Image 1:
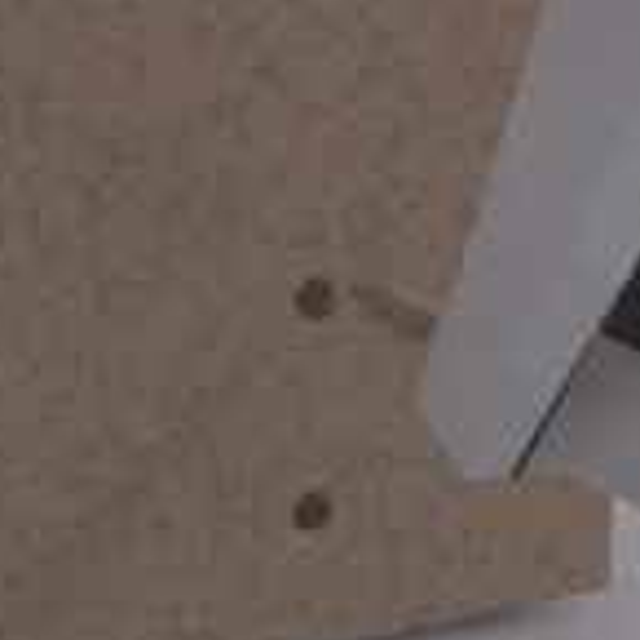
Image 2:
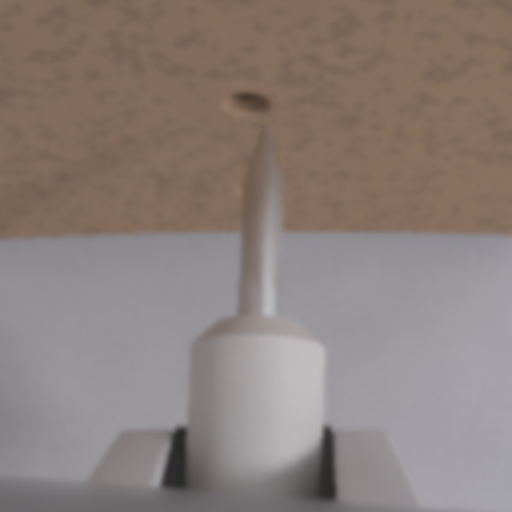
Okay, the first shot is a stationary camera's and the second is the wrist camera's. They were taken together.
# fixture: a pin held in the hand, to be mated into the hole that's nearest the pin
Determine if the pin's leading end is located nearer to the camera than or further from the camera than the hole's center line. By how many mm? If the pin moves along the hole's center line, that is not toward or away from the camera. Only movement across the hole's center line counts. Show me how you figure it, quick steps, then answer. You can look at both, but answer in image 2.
Image 2: tip at (265, 125), hole at (246, 105)
Image 1: tip at (350, 288), hole at (316, 301)
Let g be the gap along the axis, d the offset away from image 2's camera, and s the offset to the right in image 2
s ≈ 1.7 mm
In image 2 it looks 1.8 mm out along the axis: 0.88 g + 0.47 d = 1.8
In image 1 it looks -2.2 mm across the axis (down is positive): 0.93 d - 0.37 s = -2.2
Solving: g = 2.9 mm, d = -1.7 mm
Final answer: 1.7 mm nearer
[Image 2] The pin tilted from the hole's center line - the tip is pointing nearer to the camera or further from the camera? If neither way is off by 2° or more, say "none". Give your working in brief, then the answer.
If it were straight, the pin would be seen about 63° from end-on
It's seen about 66° from end-on
Its back end leans 66 - 63 = 3° further from the camera, so its tip points nearer to the camera
Final answer: Nearer
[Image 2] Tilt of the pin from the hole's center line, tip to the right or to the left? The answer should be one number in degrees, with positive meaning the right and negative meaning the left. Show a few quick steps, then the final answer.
Tip at (265, 125)
30 mm back along its center line: (253, 464)
If it were straight, that would be at (262, 462)
The difference has a component of 9.3 px to the left
At about 12.27 px/mm, that's 9.3 / 12.27 = 0.8 mm
Its back end leans asin(0.8 / 30) = 2° that way, so its tip points to the right
Final answer: 2
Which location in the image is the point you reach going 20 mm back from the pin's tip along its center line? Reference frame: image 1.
(478, 350)
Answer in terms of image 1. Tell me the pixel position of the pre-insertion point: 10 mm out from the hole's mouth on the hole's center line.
(379, 325)
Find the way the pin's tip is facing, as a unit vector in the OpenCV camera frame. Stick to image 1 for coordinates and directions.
[-0.48, -0.28, 0.83]
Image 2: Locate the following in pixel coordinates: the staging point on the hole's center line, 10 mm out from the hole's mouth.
(245, 205)
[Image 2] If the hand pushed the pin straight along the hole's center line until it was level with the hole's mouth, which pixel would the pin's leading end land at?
(266, 96)
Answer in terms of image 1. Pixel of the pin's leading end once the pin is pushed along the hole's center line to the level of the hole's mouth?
(332, 281)
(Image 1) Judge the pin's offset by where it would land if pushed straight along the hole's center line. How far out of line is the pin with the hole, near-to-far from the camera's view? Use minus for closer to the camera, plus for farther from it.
+1.0 mm
